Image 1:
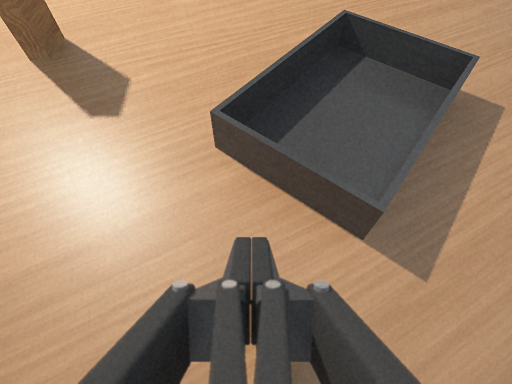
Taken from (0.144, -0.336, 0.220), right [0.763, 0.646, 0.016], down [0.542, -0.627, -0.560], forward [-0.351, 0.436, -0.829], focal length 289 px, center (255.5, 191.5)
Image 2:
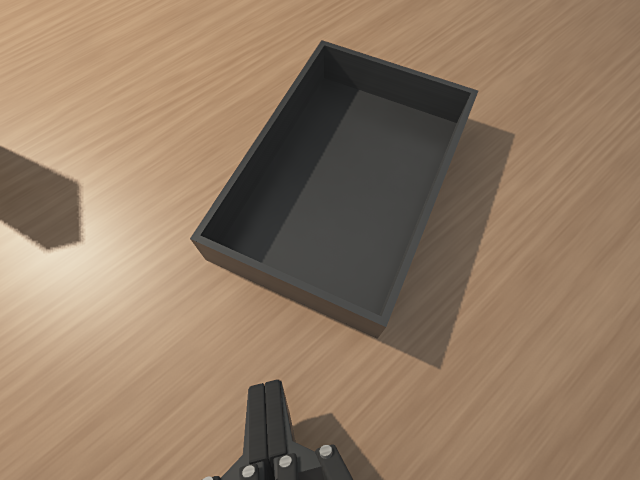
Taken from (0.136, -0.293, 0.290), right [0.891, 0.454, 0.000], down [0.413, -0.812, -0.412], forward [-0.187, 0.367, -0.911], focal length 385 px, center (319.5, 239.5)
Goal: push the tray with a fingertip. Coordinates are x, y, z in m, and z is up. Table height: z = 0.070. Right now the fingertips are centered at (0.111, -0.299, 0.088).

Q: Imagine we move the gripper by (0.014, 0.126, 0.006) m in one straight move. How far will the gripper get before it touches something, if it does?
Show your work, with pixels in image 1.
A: Path of the gripper's tip: (251, 261) to (399, 124)
Height above the table: 0.018 m to 0.024 m
After 0.045 m, a finger hits the tray at (328, 184).
Answer: About 0.045 m

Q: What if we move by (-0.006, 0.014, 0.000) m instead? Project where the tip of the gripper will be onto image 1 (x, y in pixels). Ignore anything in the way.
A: (259, 233)

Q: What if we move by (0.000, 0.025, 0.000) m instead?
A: (283, 225)

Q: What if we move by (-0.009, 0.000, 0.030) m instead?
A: (234, 219)

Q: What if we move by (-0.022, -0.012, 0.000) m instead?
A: (199, 250)

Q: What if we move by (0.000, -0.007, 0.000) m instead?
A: (242, 272)
